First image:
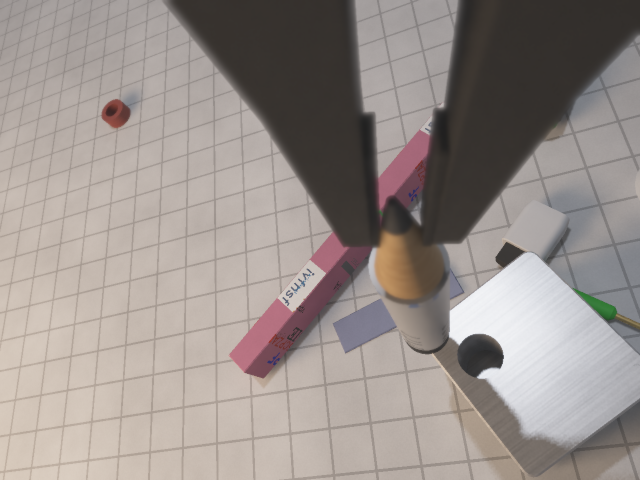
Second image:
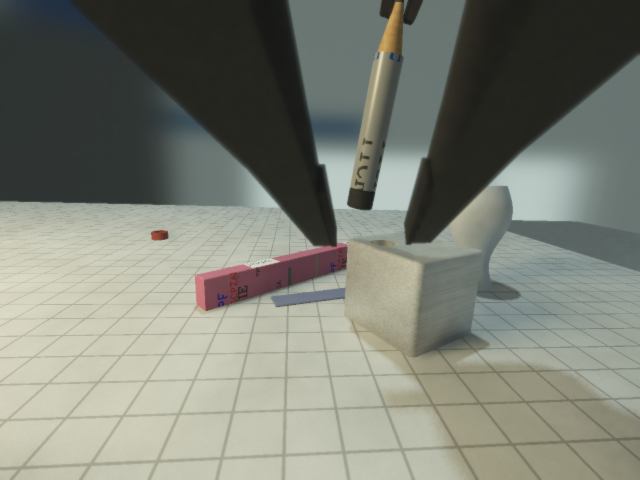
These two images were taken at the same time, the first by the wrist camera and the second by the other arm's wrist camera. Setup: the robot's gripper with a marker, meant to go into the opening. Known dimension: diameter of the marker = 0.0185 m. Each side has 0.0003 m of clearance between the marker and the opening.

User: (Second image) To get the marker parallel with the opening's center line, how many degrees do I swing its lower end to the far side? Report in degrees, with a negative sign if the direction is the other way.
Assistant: -3

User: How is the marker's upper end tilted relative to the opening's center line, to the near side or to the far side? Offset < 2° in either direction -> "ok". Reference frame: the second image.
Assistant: Near side

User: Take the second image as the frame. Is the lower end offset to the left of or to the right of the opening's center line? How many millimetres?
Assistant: Left, 19.1 mm

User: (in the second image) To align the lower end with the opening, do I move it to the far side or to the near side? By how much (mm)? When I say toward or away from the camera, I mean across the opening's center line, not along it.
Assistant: Near side, 3.9 mm

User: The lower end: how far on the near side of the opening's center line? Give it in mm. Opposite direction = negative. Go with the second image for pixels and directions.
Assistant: -3.9
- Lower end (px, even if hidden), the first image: [426, 331]
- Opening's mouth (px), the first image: [480, 355]
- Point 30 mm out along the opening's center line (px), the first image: [473, 341]
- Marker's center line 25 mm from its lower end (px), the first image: [423, 320]
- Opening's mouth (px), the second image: [383, 242]
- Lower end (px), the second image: [359, 207]
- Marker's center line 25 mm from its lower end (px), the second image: [366, 172]
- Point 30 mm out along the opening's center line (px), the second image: [387, 200]
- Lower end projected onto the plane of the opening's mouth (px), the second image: [357, 239]
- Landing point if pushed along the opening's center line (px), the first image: [435, 342]

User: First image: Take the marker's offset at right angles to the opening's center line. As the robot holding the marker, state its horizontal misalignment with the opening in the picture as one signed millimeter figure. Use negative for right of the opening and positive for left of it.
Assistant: +18.3 mm
